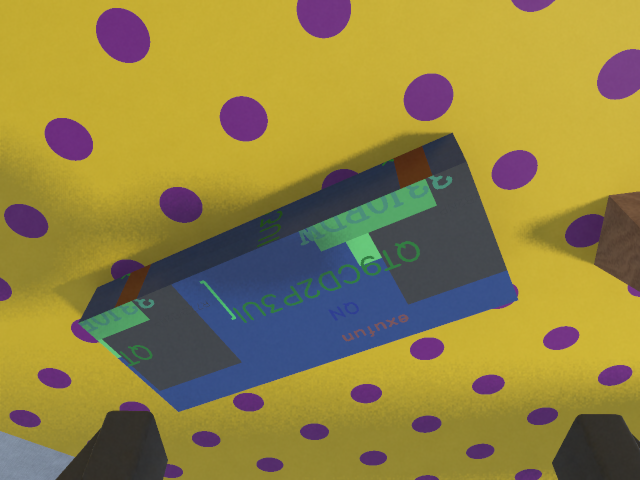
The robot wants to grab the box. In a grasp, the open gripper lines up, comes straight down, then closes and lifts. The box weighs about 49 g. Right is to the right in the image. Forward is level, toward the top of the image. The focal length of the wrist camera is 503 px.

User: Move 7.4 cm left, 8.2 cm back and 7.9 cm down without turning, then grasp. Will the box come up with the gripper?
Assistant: No

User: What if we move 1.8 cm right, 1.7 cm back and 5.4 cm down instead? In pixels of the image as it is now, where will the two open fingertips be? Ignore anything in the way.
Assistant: (266, 317) and (538, 319)

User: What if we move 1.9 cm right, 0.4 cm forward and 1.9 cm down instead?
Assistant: (253, 358) and (612, 361)

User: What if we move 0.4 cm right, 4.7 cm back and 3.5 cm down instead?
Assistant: (226, 421) and (494, 422)

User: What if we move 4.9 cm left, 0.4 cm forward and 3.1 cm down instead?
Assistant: (5, 323) and (339, 326)

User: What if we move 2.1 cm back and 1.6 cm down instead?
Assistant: (190, 427) and (518, 430)

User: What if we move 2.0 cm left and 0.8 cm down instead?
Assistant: (84, 406) and (464, 409)
